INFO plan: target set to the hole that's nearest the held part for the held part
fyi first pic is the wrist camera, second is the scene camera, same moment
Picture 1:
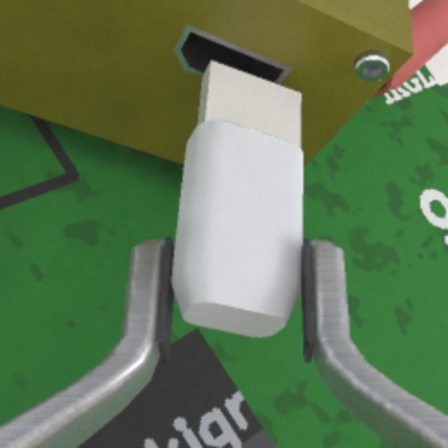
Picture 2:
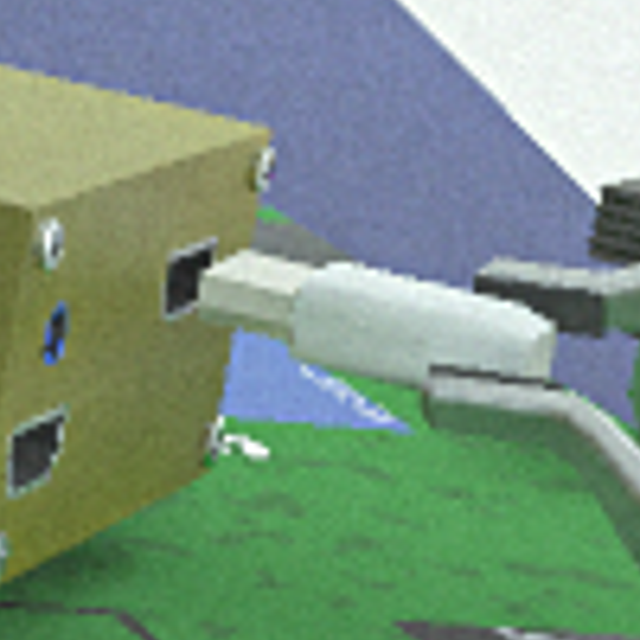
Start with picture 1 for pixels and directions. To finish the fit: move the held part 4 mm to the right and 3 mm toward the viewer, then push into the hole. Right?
No. That move goes the wrong way. Twist the held part 2° clockwise, as seen from its back end. Move the held part 4 mm to the left and 3 mm toward the viewer. Then push it straight in.

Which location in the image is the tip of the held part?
[249, 89]

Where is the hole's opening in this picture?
[229, 65]

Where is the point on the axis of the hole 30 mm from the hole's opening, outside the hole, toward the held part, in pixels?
[218, 196]

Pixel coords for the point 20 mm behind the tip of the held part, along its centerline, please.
[243, 173]

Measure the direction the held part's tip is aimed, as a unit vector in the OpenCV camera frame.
[0.04, -0.89, 0.46]

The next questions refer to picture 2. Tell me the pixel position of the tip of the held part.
[216, 286]

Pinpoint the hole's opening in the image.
[187, 280]

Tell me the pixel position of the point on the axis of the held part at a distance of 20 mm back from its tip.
[347, 318]

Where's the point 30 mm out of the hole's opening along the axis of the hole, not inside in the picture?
[385, 328]

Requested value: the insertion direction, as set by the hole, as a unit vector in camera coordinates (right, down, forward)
[-0.92, -0.23, 0.31]

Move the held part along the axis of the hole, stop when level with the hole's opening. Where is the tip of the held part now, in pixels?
[197, 281]

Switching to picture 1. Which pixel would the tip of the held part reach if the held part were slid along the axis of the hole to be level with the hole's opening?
[250, 77]
